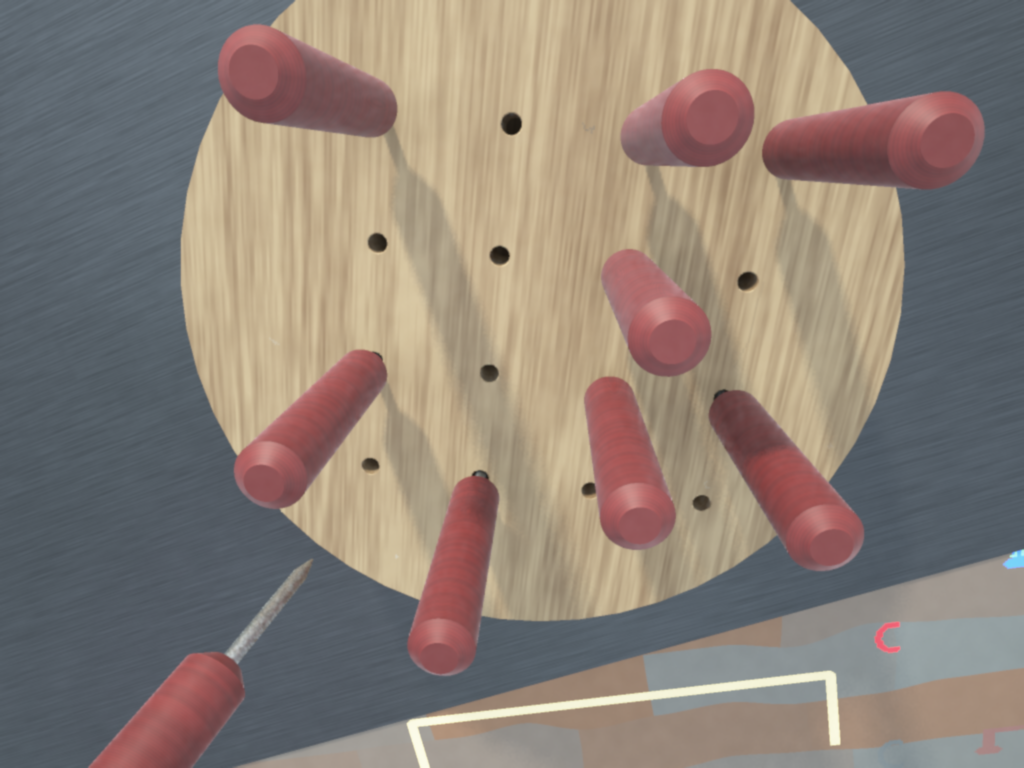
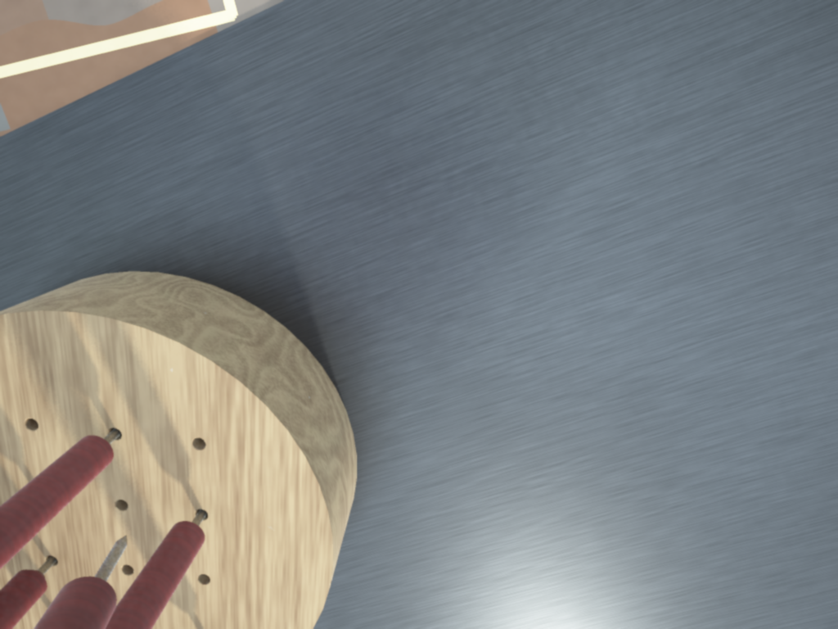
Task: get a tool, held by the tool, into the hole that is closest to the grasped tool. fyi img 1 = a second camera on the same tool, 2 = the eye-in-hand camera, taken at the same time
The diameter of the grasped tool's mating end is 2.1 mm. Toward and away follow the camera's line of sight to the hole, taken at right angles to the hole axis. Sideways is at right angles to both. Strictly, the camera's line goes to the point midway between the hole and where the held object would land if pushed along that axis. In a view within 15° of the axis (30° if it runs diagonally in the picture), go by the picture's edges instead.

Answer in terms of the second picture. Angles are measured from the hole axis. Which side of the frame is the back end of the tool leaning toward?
Right

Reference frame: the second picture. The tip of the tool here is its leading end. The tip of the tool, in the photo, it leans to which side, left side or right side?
left

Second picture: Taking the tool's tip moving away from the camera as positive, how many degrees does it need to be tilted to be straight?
-20°
